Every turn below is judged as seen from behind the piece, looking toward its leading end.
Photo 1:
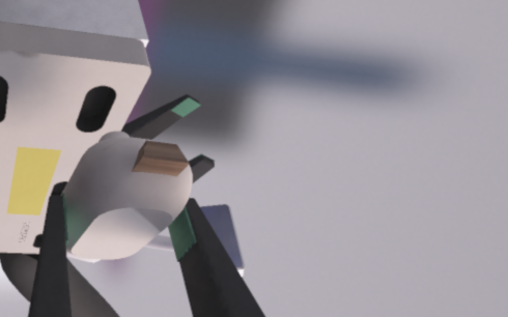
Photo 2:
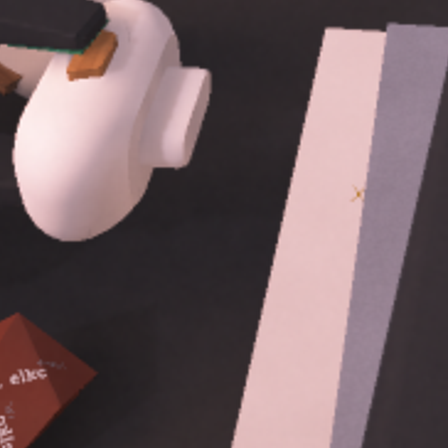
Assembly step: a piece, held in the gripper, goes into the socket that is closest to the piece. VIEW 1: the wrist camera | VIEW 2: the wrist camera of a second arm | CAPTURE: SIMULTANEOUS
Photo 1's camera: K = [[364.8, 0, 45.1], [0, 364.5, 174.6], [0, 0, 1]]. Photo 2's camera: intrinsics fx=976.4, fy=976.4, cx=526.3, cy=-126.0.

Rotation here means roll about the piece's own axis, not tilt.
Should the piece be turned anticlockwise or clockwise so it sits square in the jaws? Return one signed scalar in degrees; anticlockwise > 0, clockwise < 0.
8

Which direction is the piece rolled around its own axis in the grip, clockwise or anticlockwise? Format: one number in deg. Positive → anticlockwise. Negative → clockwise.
-8
